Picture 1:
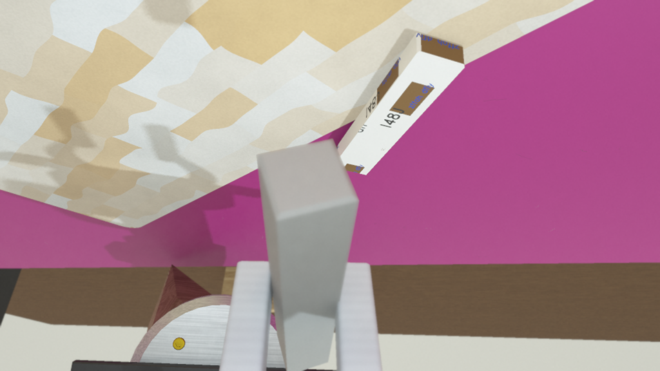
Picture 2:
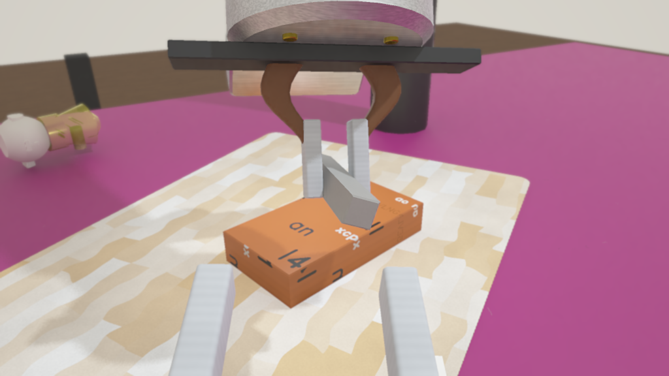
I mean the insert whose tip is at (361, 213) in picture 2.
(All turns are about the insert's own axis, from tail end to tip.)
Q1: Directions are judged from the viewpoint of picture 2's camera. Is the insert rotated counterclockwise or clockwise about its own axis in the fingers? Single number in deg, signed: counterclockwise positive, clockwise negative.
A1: -17

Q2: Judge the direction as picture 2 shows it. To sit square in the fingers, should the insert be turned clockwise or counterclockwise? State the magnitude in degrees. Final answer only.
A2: counterclockwise, 17°

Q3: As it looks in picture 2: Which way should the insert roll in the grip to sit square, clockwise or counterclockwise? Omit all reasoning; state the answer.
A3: counterclockwise

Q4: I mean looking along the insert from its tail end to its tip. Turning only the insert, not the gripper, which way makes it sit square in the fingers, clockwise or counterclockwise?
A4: clockwise
